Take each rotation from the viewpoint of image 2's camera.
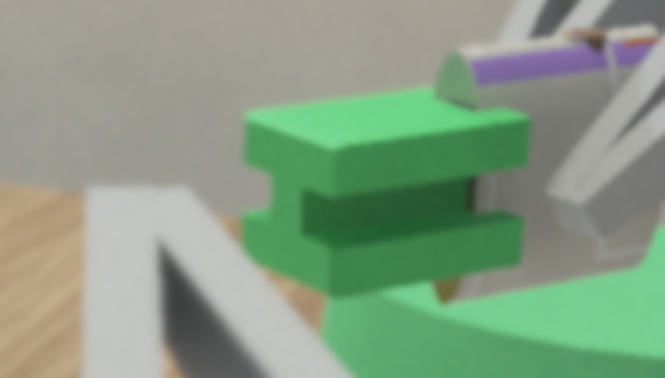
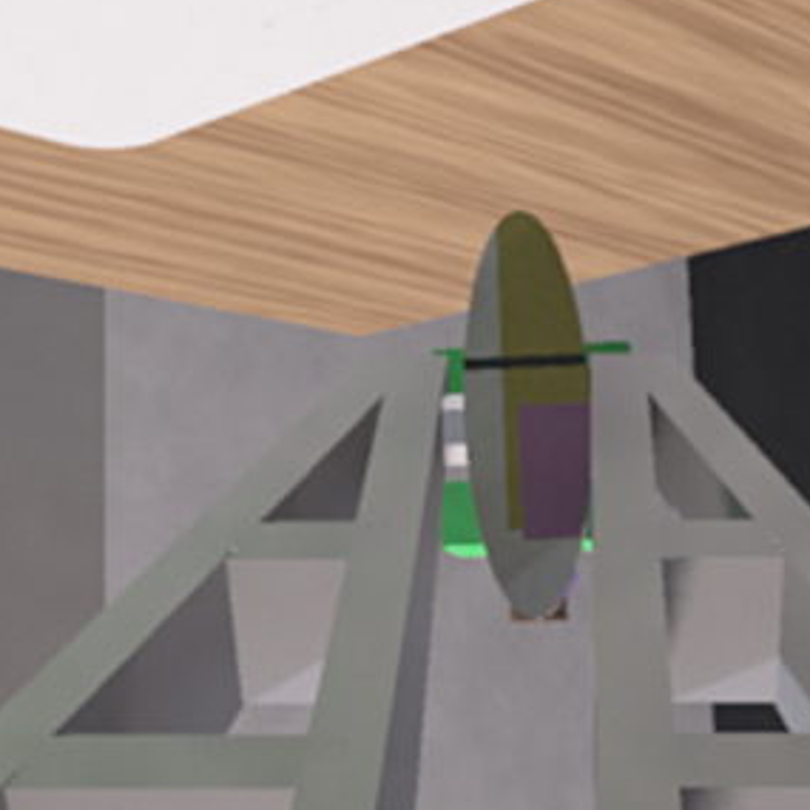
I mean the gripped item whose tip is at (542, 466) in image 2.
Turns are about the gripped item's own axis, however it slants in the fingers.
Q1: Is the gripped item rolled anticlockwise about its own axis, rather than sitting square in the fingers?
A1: Yes
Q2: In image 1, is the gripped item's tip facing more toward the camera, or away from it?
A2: Toward
